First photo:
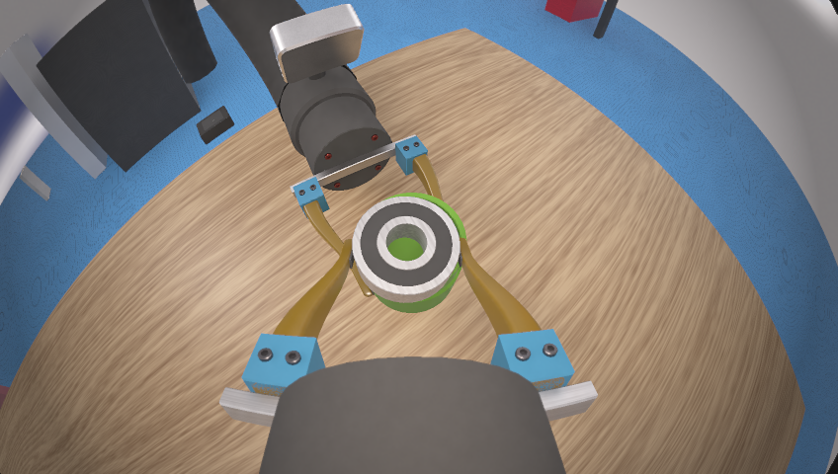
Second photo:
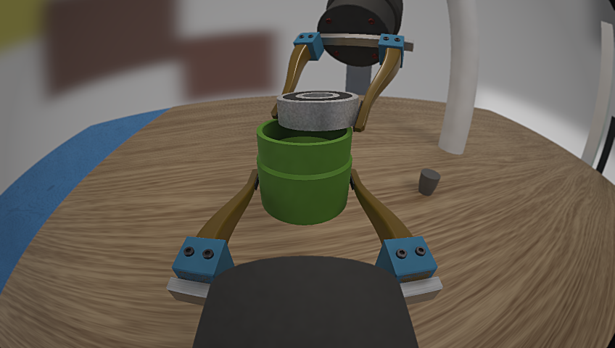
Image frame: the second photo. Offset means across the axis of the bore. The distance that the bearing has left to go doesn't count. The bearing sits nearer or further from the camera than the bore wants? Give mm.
Further, 7.2 mm.

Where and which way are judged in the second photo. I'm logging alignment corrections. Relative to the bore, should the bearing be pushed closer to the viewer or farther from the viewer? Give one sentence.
It should be pushed closer to the viewer.

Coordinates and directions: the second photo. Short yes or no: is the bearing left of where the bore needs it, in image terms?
No

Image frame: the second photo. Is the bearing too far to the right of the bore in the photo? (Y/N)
Y

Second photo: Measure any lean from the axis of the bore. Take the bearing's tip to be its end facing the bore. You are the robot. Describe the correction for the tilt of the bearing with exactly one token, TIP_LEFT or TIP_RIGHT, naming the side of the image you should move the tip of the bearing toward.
TIP_LEFT

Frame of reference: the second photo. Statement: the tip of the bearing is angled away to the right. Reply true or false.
true
